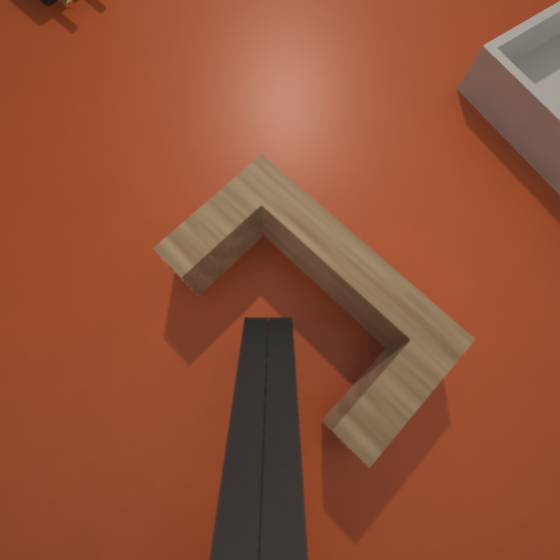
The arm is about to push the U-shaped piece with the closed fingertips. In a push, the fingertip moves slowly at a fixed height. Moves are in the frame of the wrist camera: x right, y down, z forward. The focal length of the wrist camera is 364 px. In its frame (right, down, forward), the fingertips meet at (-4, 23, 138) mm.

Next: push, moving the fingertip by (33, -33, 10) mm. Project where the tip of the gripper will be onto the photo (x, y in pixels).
(349, 255)

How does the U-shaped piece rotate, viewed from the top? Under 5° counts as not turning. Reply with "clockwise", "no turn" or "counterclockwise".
no turn
